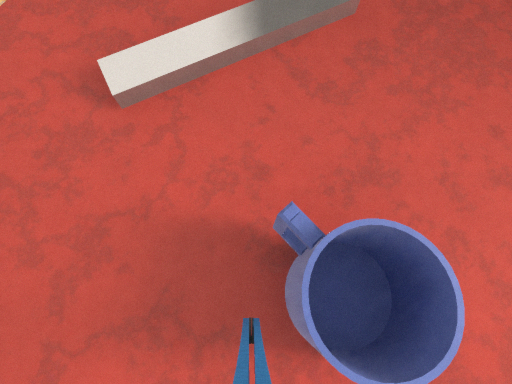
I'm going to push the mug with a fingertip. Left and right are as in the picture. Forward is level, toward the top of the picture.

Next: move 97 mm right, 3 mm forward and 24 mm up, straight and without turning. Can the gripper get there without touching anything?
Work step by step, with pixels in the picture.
Path of the gripper's tip: [251, 320] to [450, 320]
Height above the table: 54 mm to 78 mm
After 24 mm, a finger hits the mug at [302, 317].
Answer: No.

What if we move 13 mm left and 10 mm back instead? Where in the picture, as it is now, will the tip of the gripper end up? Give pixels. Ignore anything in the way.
[226, 341]

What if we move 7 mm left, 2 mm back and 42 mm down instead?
[240, 316]
